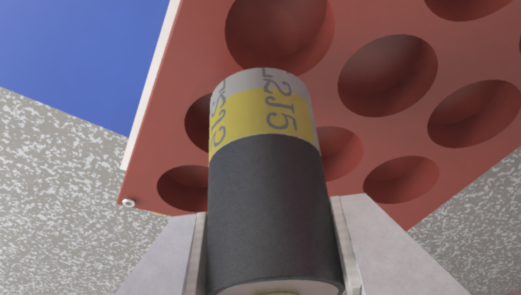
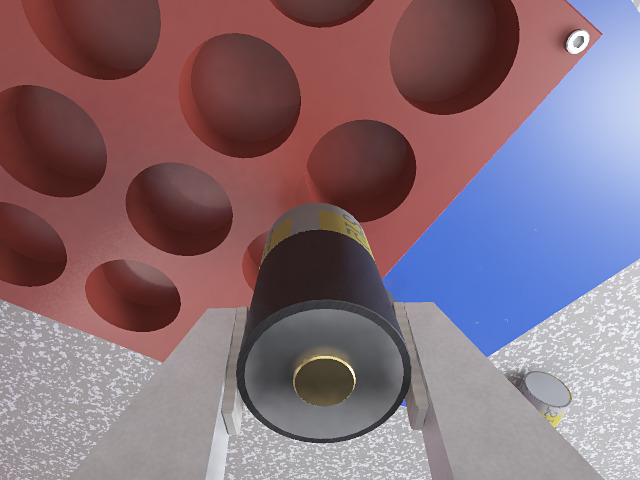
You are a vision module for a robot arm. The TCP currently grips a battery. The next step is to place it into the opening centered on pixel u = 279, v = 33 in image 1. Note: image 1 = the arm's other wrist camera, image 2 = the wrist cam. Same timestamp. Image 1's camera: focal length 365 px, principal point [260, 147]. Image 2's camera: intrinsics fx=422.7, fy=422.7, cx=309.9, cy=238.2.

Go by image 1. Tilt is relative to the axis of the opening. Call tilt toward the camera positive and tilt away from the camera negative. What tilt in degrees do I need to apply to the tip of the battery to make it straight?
-10°
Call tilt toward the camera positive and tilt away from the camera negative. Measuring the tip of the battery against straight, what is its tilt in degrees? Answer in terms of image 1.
+10°
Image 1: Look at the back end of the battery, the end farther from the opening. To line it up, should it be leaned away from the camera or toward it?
Toward it
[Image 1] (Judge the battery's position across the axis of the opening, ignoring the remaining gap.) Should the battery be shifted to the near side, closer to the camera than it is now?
Yes
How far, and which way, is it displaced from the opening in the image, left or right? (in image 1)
8.6 mm left
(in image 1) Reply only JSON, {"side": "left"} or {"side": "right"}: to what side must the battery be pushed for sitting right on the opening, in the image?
{"side": "right"}
